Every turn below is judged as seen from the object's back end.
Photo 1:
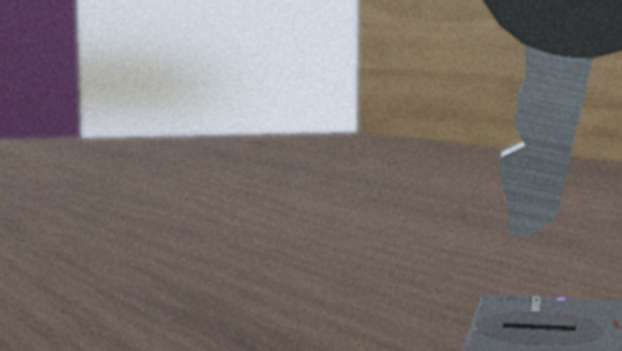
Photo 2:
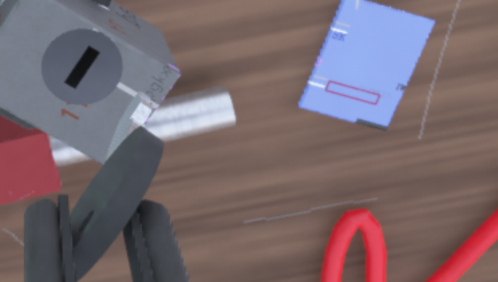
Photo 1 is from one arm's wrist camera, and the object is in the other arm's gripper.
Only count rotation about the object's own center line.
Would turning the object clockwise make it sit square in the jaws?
No
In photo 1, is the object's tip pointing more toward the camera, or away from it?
Away
